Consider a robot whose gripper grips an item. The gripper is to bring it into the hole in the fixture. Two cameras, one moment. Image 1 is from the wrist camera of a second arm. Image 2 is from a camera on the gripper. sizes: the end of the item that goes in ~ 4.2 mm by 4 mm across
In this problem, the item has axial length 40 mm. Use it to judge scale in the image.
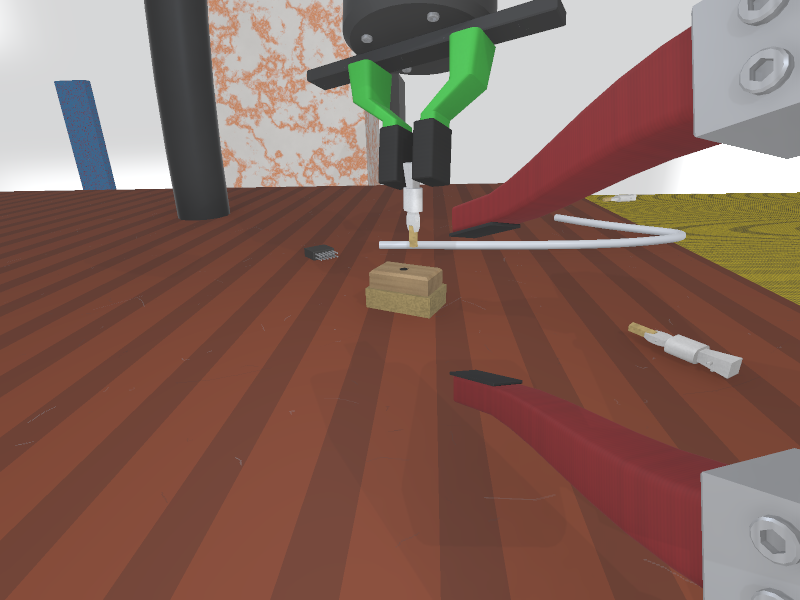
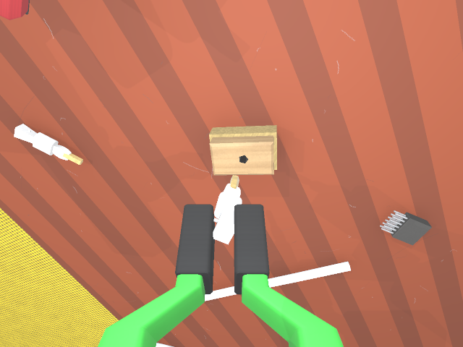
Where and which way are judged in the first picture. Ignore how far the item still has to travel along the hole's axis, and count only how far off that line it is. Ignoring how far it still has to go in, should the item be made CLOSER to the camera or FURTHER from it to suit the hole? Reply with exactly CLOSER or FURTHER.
CLOSER

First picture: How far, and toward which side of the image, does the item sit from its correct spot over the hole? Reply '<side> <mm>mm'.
right 4.9mm

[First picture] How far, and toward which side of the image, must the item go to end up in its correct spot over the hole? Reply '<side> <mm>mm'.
left 4.9mm
